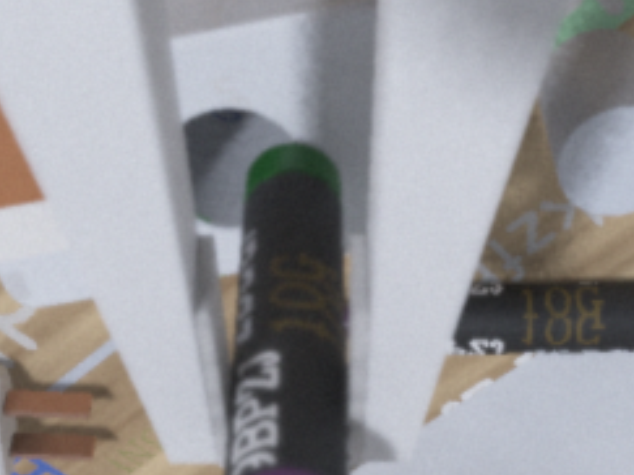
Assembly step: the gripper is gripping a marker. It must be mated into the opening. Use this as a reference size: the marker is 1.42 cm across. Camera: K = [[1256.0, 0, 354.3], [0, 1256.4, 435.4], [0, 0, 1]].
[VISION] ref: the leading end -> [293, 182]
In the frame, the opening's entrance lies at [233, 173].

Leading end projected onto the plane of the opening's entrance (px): [293, 177]
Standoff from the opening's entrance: 1.3 mm
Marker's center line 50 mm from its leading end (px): [289, 405]
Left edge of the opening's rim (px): [162, 169]
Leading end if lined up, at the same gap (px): [232, 178]

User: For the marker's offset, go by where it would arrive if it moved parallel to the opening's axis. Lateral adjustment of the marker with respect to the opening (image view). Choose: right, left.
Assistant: Left

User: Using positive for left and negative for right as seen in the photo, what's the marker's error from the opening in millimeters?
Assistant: -9.0 mm
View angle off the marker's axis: 31.4°
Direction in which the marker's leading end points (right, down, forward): [-0.02, -0.68, 0.73]

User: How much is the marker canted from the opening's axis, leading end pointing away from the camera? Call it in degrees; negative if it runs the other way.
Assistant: +2.1

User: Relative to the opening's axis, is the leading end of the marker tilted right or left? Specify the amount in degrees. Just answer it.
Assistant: Right, 0.5°

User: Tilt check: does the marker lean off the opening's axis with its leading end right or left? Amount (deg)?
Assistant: Right, 0.5°

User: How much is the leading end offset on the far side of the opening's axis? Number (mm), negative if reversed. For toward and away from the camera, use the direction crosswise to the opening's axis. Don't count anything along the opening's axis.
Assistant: +0.1
